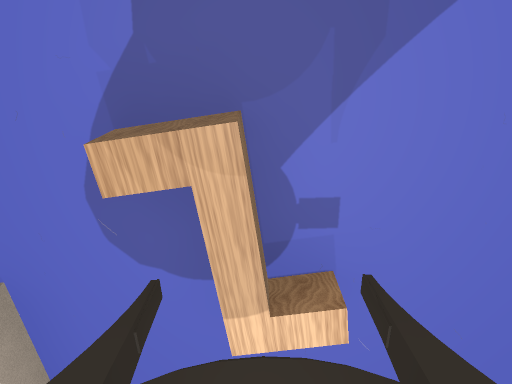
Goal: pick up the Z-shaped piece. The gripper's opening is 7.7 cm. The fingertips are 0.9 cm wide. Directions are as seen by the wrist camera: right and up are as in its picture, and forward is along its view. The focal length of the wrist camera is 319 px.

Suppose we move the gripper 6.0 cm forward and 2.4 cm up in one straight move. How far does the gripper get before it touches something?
About 5.5 cm
